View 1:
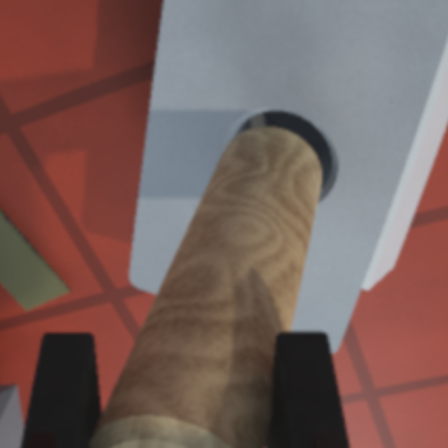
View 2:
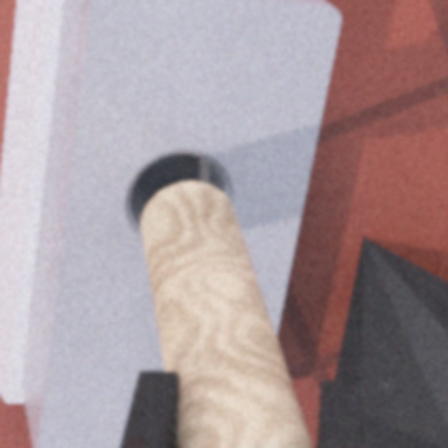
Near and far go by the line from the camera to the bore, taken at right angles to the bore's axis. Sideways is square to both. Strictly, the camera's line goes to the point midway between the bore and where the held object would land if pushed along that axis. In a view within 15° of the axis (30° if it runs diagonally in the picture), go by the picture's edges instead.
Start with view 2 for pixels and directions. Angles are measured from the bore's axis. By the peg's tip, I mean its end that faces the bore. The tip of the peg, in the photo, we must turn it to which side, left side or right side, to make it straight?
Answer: left
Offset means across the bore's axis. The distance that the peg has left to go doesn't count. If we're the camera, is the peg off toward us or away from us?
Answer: away from us
